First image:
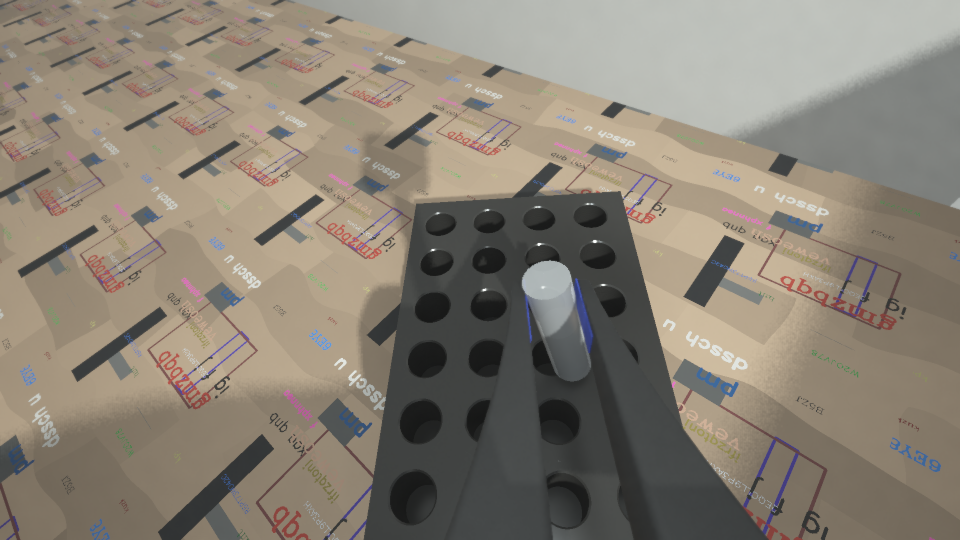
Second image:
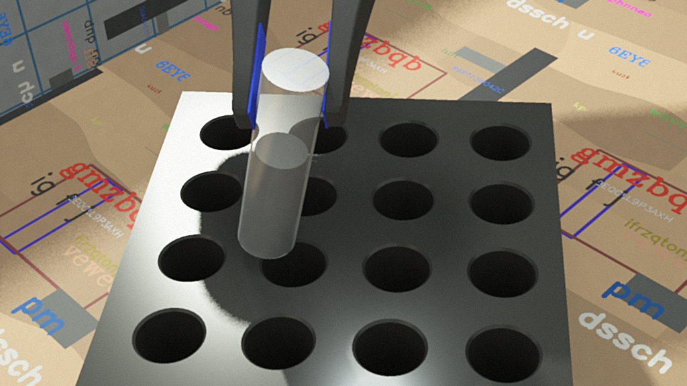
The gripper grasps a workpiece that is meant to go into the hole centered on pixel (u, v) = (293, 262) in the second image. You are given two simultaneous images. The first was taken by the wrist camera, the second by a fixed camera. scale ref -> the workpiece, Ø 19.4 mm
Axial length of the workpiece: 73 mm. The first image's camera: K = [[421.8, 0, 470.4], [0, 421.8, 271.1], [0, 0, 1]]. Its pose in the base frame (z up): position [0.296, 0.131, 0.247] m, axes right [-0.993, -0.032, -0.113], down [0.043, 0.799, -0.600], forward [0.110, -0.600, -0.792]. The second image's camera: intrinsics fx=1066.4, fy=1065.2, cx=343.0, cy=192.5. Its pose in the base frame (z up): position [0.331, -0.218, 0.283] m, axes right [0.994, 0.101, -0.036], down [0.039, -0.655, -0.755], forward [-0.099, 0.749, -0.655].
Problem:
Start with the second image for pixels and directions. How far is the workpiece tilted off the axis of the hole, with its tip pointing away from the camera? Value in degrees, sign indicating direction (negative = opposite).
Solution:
5.6
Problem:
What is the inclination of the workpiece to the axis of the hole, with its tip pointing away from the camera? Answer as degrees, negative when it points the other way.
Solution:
5.6
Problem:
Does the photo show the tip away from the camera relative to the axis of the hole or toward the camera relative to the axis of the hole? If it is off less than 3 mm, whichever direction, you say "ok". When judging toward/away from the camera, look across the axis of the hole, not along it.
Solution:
away
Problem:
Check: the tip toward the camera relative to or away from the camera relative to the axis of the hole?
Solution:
away
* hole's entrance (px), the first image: [551, 356]
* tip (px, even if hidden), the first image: [572, 364]
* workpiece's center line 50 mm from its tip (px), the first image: [555, 311]
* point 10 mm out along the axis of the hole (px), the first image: [552, 347]
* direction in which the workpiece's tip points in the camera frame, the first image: [0.31, 0.62, 0.72]
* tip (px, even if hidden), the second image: [266, 238]
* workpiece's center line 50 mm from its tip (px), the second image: [285, 128]
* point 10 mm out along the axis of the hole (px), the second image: [291, 240]
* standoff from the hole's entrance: 3.6 mm
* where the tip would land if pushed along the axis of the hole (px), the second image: [267, 246]
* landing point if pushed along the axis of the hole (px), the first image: [571, 367]
